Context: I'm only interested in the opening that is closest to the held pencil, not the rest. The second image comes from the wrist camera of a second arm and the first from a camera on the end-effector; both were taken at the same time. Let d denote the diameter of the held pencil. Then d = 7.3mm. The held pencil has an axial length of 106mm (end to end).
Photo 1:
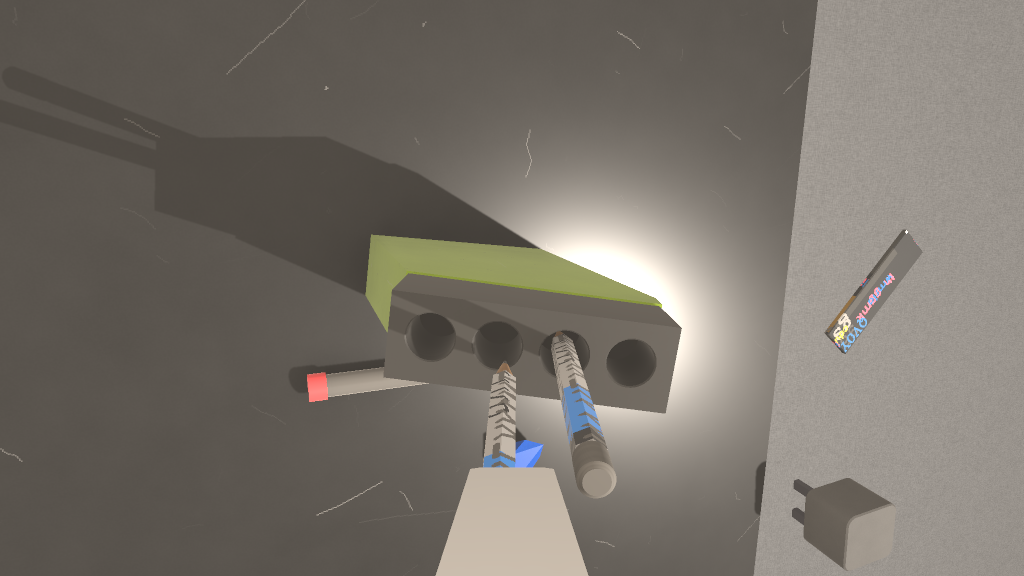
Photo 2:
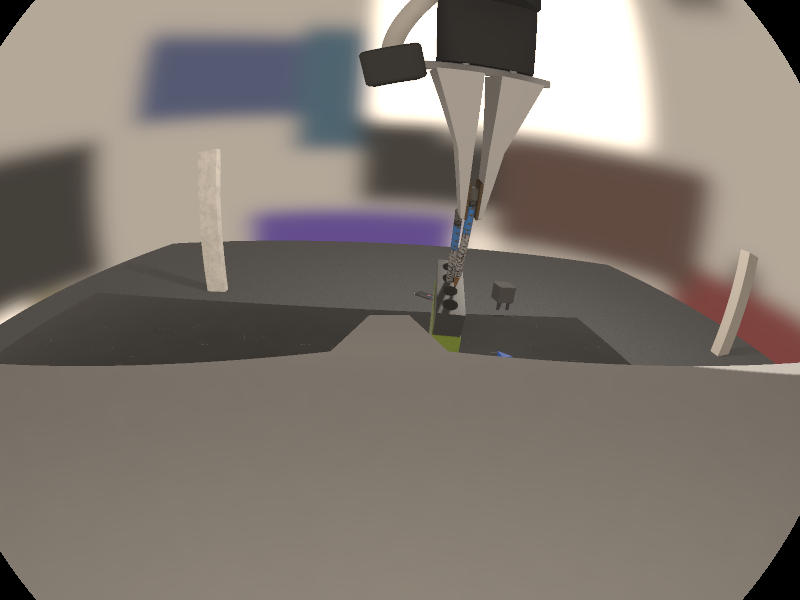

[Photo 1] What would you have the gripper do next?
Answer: Swing the held pencil's tail end 2 deg nearer to the camera, pivoting on its leading end. Shift the held pencil 2.6 mm to the left and 4.7 mm nearer to the camera. Then guide it straight in.
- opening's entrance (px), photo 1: [497, 345]
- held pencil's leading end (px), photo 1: [504, 361]
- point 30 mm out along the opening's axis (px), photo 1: [494, 378]
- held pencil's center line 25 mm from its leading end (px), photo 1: [503, 394]
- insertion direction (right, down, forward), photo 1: [0.01, -0.19, 0.98]
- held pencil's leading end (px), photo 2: [454, 289]
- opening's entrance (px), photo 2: [449, 290]
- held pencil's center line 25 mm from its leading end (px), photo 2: [458, 268]
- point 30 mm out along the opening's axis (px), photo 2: [453, 265]
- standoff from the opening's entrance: 0.2 mm
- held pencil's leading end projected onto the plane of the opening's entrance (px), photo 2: [454, 289]
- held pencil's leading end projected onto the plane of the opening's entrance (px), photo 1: [504, 361]
